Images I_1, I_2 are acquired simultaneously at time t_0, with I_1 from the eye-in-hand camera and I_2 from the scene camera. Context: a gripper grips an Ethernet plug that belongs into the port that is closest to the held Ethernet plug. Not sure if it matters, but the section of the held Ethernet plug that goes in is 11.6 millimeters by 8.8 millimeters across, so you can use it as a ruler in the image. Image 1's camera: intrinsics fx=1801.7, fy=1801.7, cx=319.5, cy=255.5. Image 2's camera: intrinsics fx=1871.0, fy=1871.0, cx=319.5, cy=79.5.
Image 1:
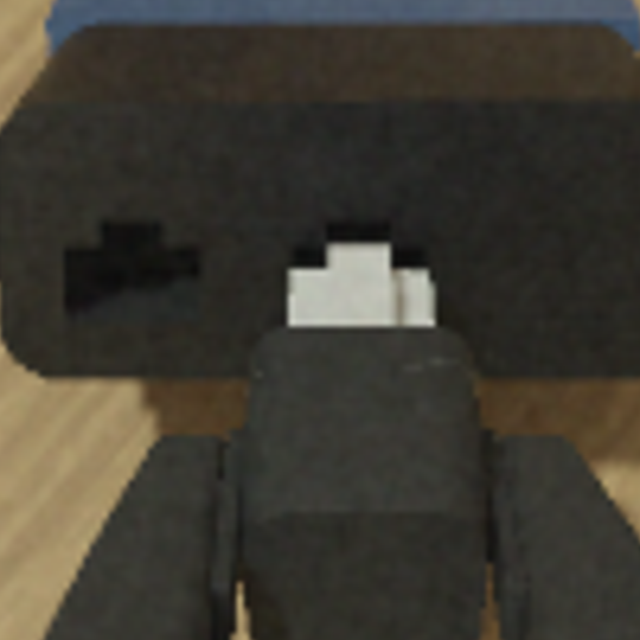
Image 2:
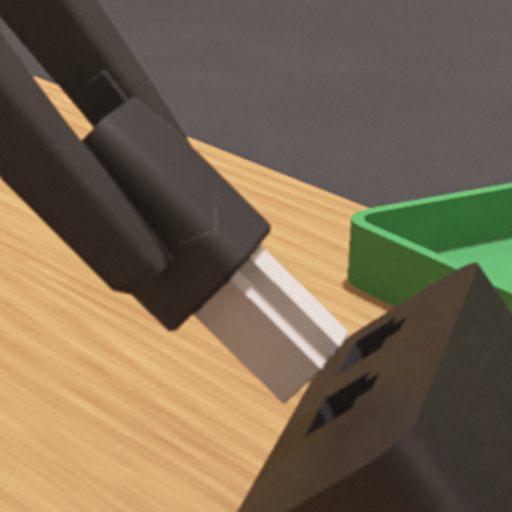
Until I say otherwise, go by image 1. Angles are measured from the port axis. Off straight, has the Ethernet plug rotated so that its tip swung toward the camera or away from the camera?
Toward the camera
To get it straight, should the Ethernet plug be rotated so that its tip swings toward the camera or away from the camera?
Away from the camera
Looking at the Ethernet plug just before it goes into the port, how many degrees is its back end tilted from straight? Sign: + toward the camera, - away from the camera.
-11.1°
